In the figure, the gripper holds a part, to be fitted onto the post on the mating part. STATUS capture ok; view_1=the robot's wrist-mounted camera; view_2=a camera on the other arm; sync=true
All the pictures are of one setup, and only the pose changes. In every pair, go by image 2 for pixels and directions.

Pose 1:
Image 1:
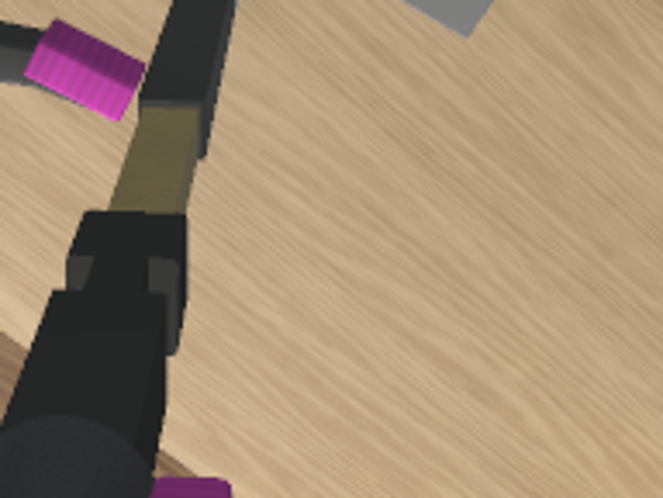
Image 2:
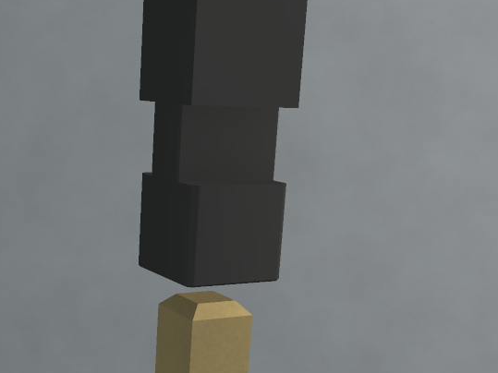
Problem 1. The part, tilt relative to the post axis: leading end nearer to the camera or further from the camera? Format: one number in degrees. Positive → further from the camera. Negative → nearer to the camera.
0
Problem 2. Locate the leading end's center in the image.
[206, 272]
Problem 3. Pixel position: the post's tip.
[205, 296]
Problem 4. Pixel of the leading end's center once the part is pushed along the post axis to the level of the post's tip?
[205, 296]
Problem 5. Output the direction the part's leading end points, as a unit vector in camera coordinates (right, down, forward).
[-0.04, 0.97, 0.23]

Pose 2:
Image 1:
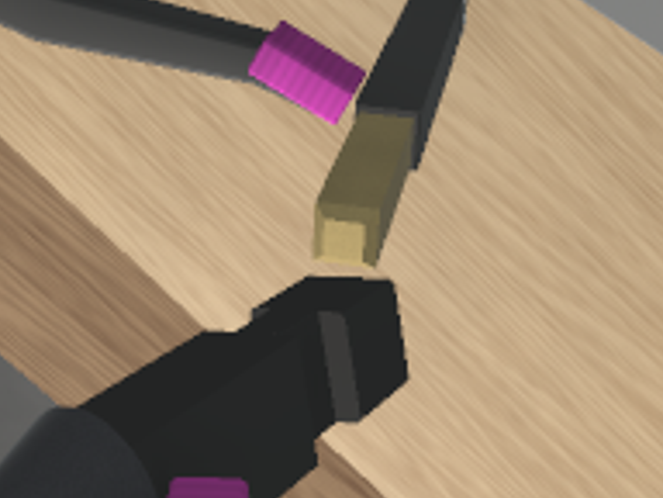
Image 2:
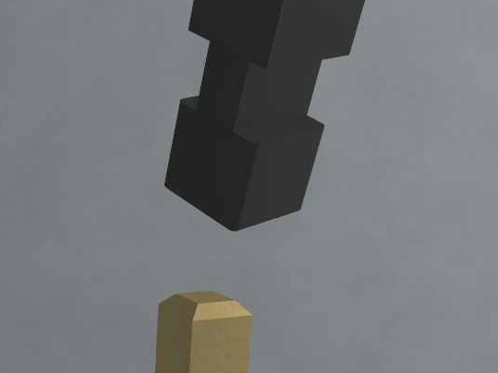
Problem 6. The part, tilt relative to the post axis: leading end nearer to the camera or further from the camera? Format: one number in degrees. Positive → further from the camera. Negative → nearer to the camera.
20
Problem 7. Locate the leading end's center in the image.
[232, 198]
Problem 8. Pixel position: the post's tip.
[205, 296]
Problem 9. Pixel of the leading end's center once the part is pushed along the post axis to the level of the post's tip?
[226, 286]
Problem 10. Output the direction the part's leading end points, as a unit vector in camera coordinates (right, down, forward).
[-0.15, 0.82, 0.55]
